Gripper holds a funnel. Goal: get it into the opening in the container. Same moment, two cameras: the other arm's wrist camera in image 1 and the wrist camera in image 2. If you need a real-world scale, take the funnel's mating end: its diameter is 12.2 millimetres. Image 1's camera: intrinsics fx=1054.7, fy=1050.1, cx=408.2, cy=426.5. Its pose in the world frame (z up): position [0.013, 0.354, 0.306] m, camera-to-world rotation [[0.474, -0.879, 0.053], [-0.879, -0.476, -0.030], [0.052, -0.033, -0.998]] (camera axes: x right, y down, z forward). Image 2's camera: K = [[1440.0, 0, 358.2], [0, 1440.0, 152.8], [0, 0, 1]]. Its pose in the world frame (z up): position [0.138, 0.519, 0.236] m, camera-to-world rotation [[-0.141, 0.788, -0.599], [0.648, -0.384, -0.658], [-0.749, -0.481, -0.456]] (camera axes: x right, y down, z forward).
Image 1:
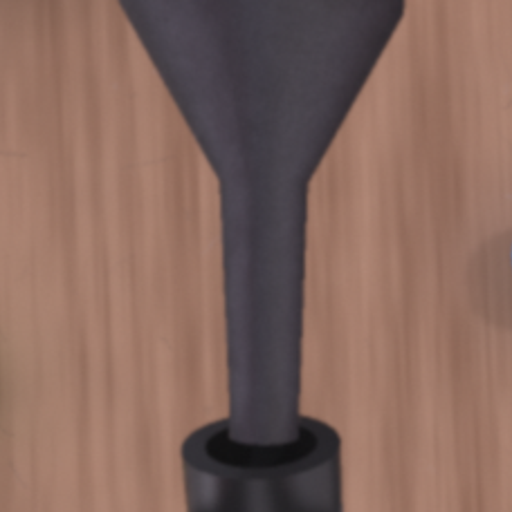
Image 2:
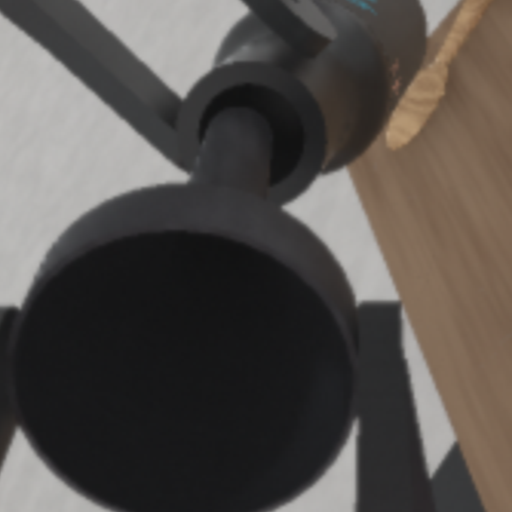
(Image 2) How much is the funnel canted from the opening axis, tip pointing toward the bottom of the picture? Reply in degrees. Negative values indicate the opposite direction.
-9.4
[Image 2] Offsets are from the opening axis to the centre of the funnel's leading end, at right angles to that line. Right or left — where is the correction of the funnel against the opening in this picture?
Right
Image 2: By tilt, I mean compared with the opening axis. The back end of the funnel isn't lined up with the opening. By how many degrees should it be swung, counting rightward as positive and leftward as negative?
-7.9°
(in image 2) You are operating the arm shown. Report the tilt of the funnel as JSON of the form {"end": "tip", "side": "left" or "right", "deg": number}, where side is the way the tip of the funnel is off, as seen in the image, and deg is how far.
{"end": "tip", "side": "left", "deg": 7.9}
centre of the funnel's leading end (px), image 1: [264, 436]
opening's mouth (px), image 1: [261, 443]
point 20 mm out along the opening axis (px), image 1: [253, 313]
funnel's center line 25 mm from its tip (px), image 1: [264, 262]
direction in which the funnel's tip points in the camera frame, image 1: [-0.03, 0.98, 0.21]
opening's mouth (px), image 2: [251, 136]
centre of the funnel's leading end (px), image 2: [239, 137]
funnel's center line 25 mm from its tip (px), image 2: [223, 208]
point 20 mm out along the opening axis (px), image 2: [218, 169]
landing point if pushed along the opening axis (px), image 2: [242, 134]
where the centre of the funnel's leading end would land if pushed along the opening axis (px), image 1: [265, 447]
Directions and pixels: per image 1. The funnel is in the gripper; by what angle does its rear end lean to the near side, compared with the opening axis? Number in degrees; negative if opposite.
-11.9
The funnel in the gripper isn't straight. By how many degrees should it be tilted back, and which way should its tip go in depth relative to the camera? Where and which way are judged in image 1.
11.9°, tip away from the camera
